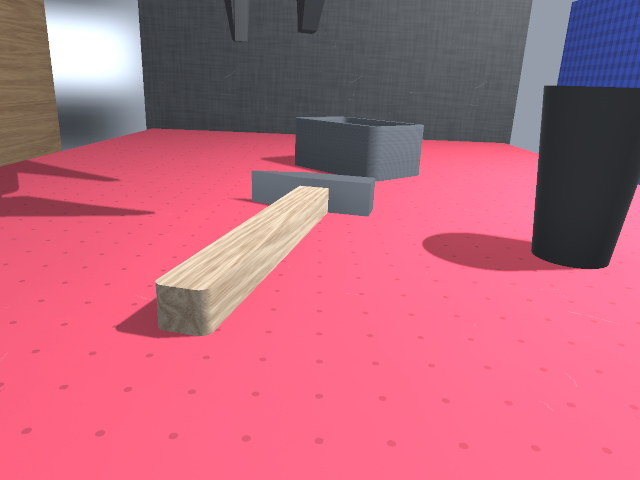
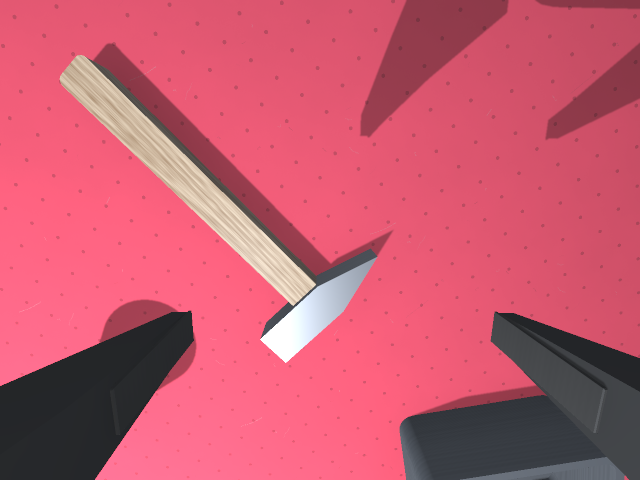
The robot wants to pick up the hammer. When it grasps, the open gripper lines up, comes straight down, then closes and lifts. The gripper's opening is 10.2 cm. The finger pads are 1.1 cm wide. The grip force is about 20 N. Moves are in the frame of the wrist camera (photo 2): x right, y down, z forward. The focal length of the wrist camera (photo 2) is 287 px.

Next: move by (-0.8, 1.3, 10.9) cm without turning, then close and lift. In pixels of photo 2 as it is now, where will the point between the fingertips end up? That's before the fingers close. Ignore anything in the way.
(320, 298)

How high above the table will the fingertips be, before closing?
2.3 cm

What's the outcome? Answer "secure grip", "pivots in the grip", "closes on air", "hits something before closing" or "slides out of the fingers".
secure grip

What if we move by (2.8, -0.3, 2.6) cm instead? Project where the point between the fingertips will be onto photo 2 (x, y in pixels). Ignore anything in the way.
(404, 301)

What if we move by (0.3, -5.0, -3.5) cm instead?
(370, 146)

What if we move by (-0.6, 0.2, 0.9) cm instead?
(324, 325)

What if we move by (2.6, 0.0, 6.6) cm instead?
(379, 291)
